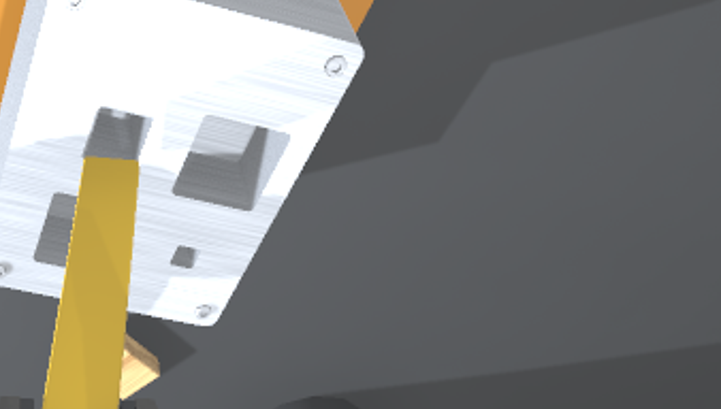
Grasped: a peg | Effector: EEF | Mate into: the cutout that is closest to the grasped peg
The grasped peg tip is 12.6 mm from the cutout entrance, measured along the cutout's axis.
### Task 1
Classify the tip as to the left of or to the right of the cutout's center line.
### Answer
Left
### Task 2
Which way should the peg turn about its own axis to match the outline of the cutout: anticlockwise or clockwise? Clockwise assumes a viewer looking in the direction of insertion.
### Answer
Clockwise
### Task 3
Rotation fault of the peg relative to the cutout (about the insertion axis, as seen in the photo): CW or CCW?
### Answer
CCW
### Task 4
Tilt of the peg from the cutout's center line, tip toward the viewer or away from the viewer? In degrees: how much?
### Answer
Away, 3 deg
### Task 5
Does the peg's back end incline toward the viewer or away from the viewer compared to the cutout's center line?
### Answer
Toward
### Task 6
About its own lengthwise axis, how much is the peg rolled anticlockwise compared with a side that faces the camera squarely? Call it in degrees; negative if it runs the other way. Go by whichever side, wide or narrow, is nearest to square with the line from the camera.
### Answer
1
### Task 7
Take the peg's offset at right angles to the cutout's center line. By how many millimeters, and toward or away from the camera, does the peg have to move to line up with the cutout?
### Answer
3.6 mm toward the camera.
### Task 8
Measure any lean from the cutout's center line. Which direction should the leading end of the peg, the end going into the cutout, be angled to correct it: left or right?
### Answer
left
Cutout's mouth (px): x=118, y=139
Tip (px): x=109, y=183
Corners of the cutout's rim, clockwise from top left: x=101, y=108, x=154, y=120, x=135, y=169, x=84, y=157
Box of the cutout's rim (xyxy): [84, 108, 154, 169]
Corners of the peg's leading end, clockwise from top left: x=84, y=156, x=140, y=160, x=134, y=210, x=80, y=205
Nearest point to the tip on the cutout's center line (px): x=122, y=168
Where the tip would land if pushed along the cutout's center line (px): x=106, y=154
